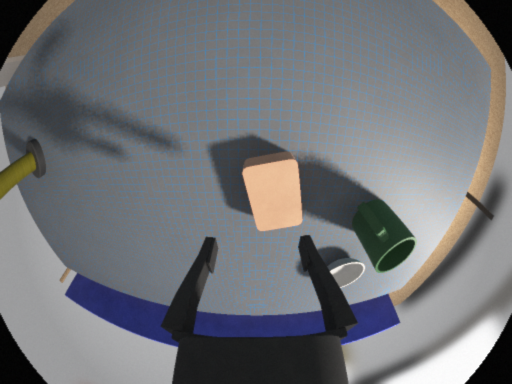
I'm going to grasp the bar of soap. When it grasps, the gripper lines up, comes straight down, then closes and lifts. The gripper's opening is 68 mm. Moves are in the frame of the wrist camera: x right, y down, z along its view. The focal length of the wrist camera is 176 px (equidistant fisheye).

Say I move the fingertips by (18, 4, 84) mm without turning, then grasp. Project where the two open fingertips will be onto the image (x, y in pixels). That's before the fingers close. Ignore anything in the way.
(245, 227) and (297, 226)

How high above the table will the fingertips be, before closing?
13 mm

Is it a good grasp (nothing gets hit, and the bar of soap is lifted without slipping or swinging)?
No.

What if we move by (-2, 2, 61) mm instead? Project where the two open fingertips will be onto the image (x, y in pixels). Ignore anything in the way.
(226, 229) and (284, 228)

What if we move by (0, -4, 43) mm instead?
(225, 227) and (289, 226)

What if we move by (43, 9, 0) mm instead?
(269, 254) and (343, 248)

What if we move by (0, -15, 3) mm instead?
(217, 224) and (298, 222)
